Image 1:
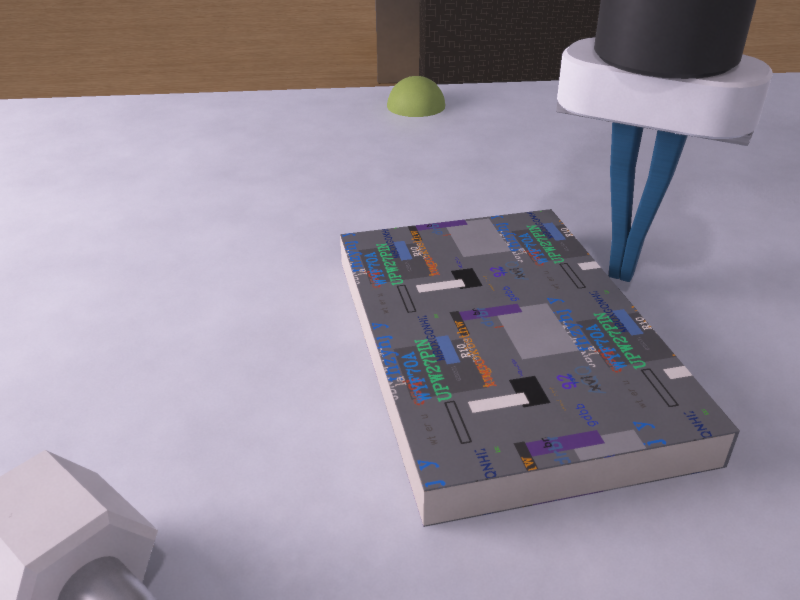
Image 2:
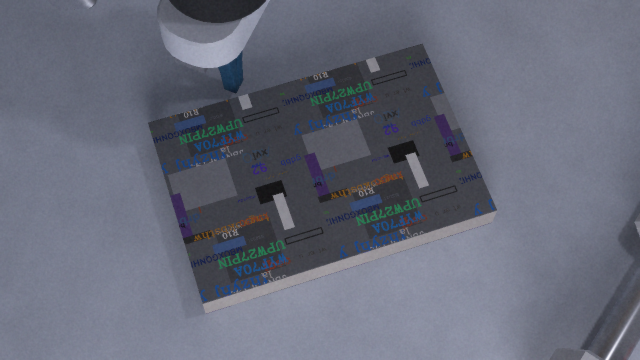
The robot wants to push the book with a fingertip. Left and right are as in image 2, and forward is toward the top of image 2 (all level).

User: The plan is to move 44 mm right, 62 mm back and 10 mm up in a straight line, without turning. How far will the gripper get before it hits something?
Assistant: About 10 mm
